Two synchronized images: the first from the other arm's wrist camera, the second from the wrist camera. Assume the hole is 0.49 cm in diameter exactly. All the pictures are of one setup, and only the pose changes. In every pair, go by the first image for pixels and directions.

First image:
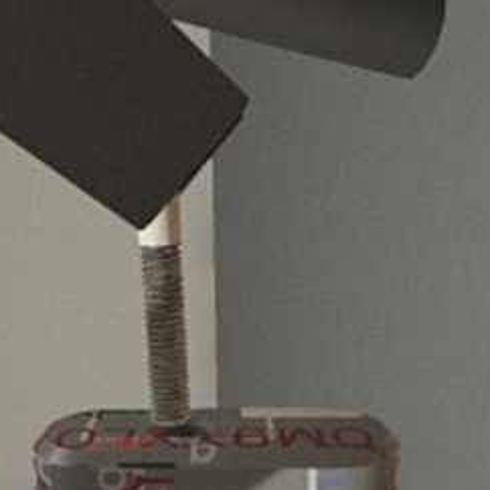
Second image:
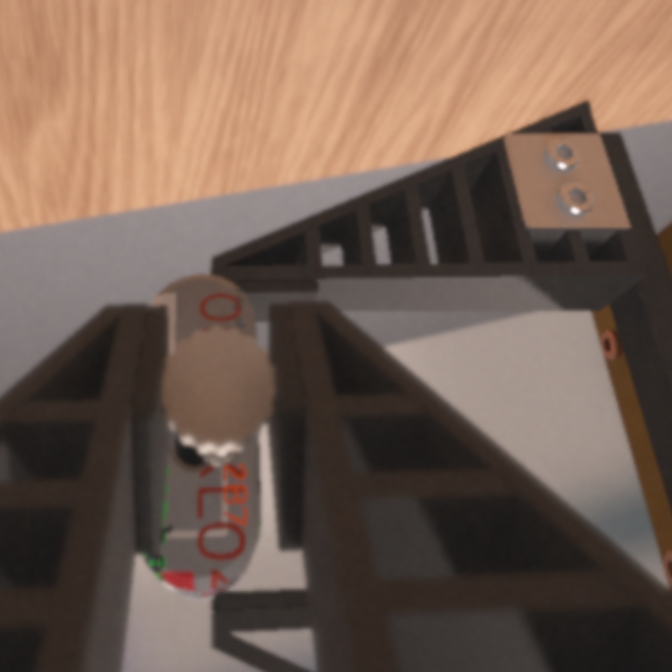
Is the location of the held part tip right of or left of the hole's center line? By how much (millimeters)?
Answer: left, 1 mm
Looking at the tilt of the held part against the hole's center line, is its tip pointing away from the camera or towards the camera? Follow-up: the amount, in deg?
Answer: 0°
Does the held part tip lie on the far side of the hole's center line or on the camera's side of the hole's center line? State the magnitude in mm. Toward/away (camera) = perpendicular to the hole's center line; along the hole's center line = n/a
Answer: camera's side, 3 mm
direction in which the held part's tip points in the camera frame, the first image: [0.04, 0.97, 0.23]
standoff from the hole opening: 2 mm

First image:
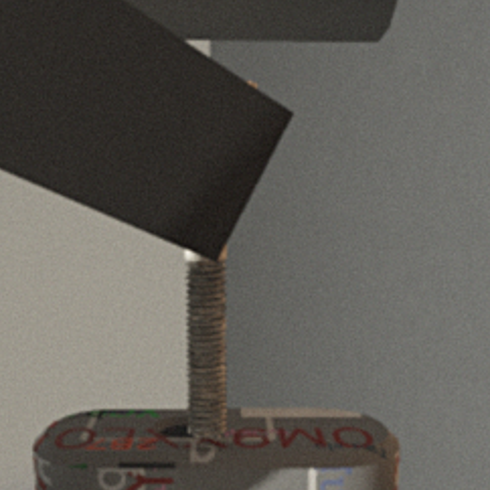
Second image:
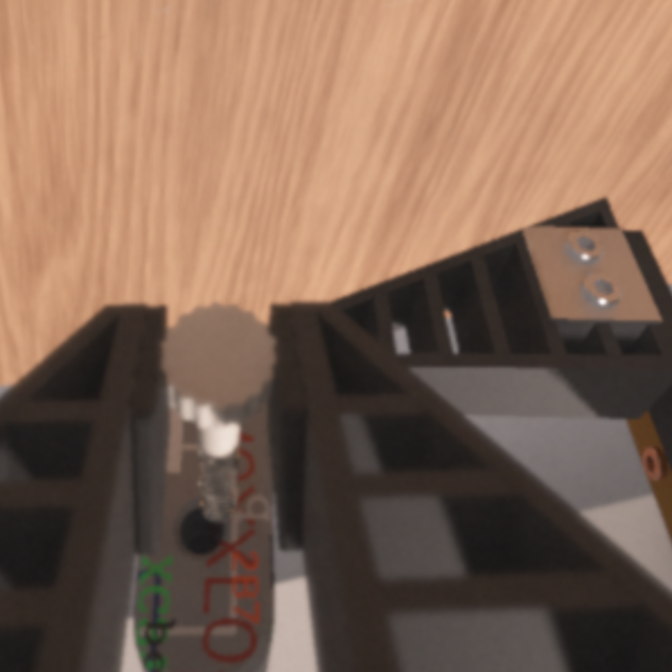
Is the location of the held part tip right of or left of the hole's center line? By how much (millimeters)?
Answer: right, 2 mm
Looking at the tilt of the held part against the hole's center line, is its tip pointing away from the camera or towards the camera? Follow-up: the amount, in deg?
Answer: 0°
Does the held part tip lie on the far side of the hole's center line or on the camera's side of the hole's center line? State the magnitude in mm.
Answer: camera's side, 2 mm
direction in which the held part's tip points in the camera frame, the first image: [0.00, 0.97, 0.22]
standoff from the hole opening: 0 mm

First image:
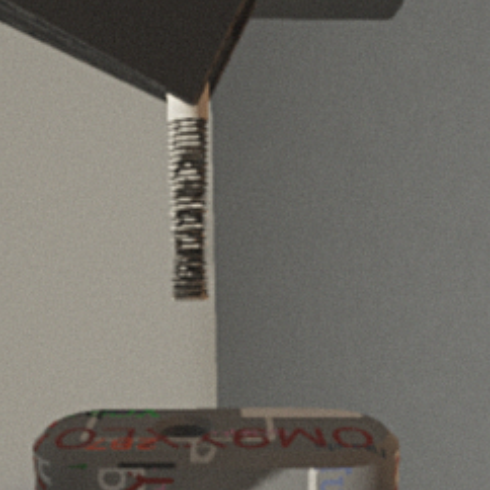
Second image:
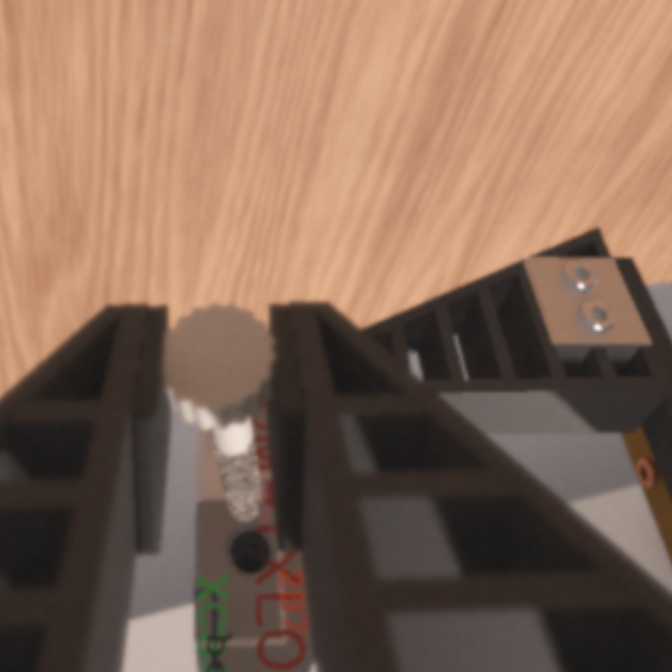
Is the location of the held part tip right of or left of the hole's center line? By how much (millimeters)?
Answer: right, 1 mm
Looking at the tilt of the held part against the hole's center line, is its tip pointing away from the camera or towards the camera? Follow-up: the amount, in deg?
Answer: towards, 5°
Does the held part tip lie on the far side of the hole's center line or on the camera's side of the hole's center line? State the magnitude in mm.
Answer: far side, 1 mm
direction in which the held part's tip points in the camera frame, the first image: [0.01, 0.99, 0.13]
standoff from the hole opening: 13 mm

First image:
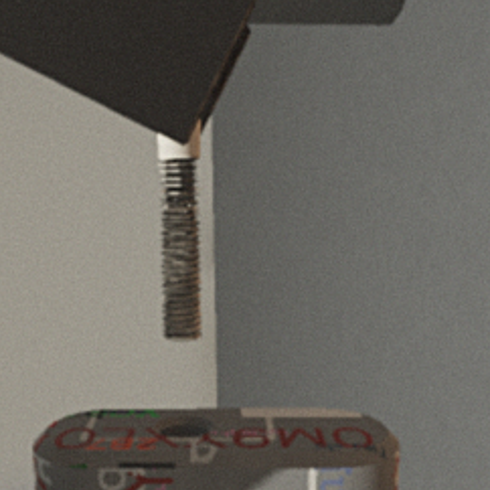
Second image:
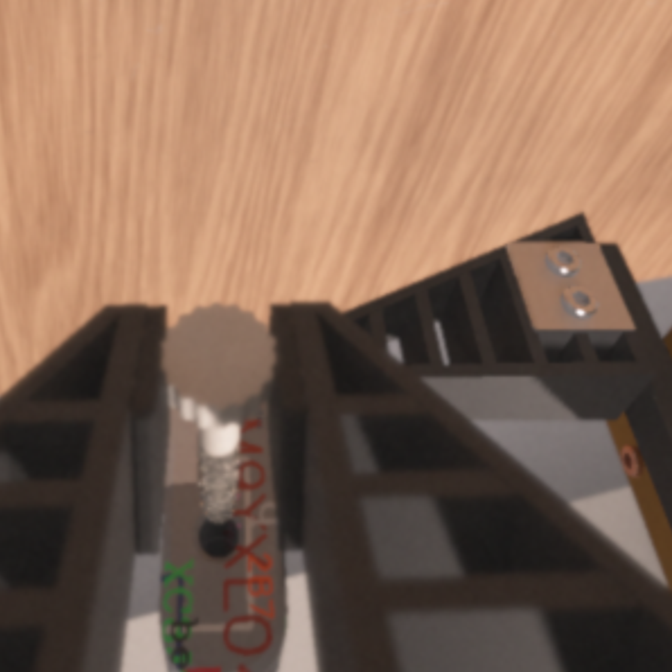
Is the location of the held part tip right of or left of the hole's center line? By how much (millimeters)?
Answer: 0 mm
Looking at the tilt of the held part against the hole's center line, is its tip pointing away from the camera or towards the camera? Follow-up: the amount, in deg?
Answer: 0°
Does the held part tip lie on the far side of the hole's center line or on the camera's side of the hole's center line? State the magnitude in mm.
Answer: 0 mm
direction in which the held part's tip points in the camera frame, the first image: [0.00, 0.97, 0.22]
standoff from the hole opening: 9 mm
